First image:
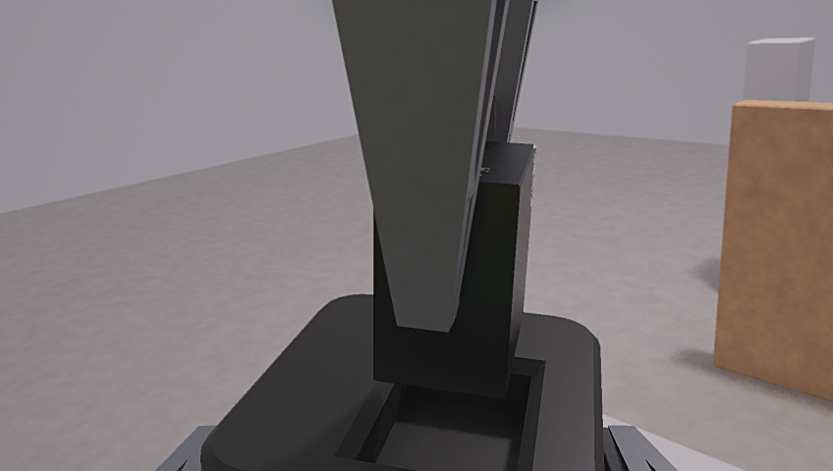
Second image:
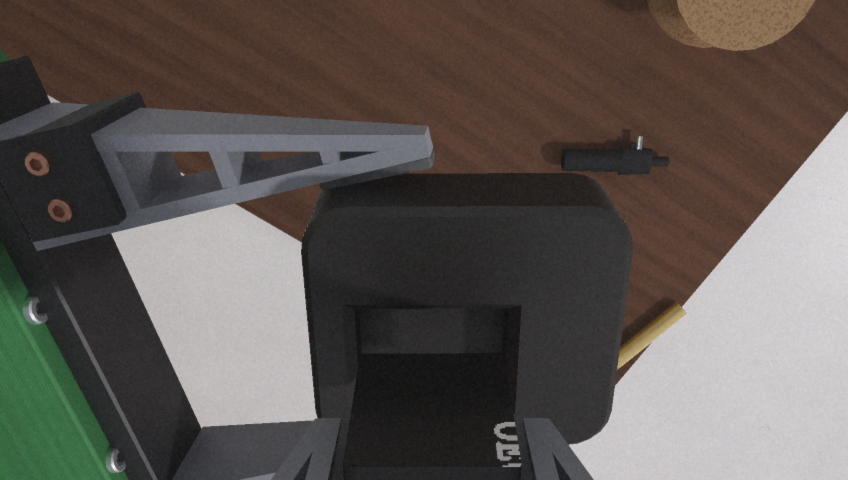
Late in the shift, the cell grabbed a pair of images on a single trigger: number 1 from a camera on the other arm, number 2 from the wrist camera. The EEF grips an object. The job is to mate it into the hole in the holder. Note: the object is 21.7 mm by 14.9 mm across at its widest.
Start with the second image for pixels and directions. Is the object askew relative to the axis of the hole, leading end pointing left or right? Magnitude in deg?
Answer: 0.0°
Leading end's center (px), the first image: (455, 346)
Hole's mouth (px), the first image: (452, 402)
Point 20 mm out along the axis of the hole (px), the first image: (459, 257)
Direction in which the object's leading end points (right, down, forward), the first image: [-0.02, 0.95, 0.32]
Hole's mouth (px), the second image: (431, 361)
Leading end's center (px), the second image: (431, 392)
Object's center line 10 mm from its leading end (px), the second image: (431, 435)
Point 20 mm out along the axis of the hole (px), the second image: (431, 444)
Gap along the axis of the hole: 8.1 mm
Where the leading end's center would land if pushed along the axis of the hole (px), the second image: (431, 361)
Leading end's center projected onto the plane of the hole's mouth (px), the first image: (452, 402)
